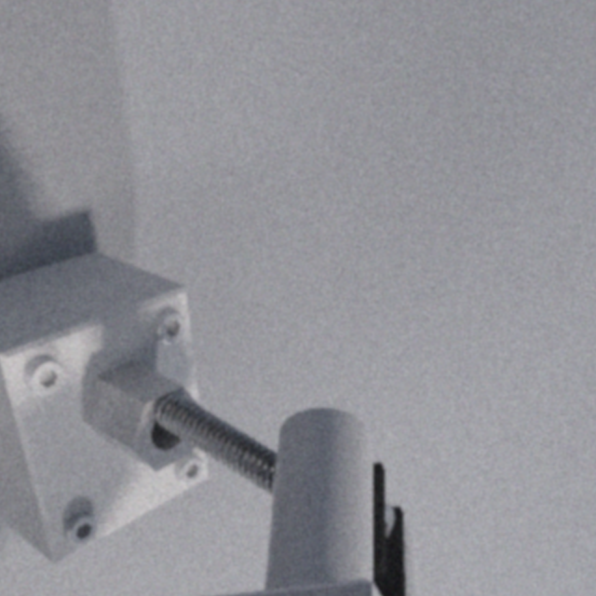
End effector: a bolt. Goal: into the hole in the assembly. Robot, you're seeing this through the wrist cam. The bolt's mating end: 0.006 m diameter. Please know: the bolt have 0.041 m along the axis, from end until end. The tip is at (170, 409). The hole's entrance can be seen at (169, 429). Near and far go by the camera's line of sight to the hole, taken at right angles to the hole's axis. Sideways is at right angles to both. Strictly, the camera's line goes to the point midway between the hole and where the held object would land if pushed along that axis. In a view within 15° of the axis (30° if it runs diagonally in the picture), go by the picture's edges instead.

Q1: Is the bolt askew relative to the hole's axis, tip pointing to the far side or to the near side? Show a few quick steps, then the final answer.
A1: If it were straight, the bolt would be seen about 44° from end-on
It's seen about 52° from end-on
Its rear end leans 52 - 44 = 8° to the far side, so its tip points to the near side
So: near side

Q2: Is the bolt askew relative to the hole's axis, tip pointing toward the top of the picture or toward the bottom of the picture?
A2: up

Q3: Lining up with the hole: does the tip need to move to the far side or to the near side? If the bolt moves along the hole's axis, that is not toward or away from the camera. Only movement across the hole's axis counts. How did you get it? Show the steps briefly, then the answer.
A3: Tip at (170, 409), hole at (169, 429)
Gap along the axis ≈ 0.5 mm
Pushed straight in, it lands at (168, 408)
Its miss has a component of 11.6 px to the near side
Scale that way ≈ 4.52 px/mm
Offset = 11.6 / 4.52 = 2.6 mm
So: far side

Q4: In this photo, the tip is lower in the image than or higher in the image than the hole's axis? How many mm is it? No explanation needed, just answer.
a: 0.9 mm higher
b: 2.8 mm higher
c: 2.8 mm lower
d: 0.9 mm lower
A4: b

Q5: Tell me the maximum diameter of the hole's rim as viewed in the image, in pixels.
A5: 45 px

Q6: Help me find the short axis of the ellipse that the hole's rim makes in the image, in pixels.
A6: 32 px

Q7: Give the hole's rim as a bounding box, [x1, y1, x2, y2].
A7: [151, 408, 187, 450]

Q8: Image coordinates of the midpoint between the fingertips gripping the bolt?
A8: (354, 491)

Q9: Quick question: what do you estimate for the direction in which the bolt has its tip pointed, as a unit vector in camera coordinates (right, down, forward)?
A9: [-0.78, -0.42, 0.46]

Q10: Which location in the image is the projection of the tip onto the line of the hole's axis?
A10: (171, 430)

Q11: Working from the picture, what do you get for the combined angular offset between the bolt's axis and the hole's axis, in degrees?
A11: 8°
